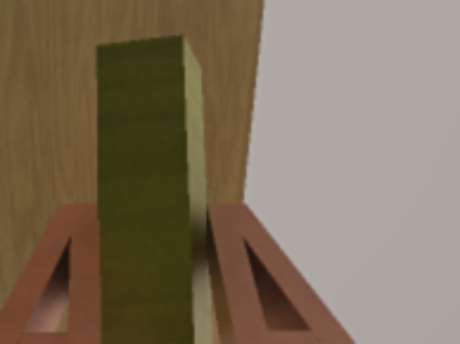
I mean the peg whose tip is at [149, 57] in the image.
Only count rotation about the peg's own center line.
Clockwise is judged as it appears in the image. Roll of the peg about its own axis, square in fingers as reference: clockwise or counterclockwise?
counterclockwise
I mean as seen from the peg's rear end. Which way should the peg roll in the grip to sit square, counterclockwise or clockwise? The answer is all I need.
clockwise
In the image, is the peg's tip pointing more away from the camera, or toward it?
away
